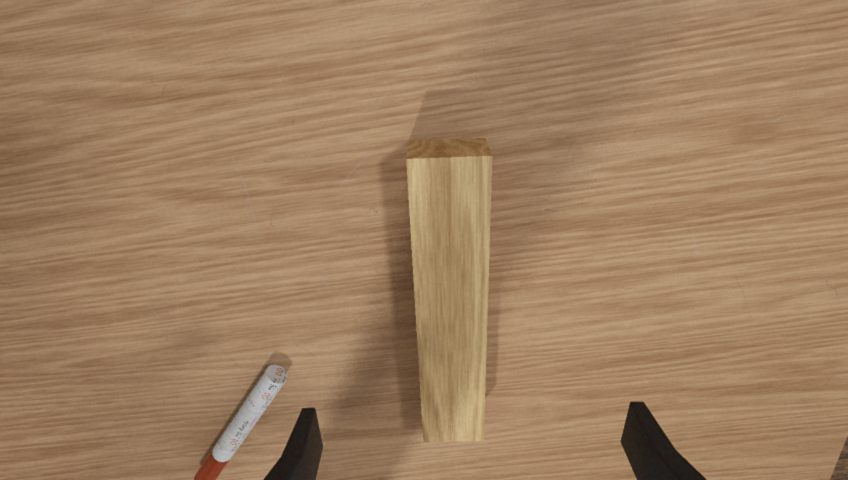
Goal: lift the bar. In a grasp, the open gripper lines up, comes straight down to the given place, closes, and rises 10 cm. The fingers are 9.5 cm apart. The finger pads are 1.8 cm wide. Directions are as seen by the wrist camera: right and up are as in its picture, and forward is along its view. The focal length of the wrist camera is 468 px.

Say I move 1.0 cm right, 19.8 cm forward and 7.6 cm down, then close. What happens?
It's held firmly, and lifts cleanly.

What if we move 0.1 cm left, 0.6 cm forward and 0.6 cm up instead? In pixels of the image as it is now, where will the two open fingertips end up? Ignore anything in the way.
(321, 401) and (615, 396)

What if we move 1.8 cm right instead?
(378, 428) and (684, 422)

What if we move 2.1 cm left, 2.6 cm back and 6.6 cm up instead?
(216, 214) and (587, 203)

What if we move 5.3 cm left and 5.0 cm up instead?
(151, 270) and (454, 262)

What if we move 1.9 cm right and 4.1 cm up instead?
(380, 298) and (686, 290)

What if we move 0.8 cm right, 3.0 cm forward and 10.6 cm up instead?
(357, 116) and (610, 108)

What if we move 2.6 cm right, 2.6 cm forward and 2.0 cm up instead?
(404, 346) and (664, 340)

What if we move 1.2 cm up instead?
(319, 390) and (624, 384)
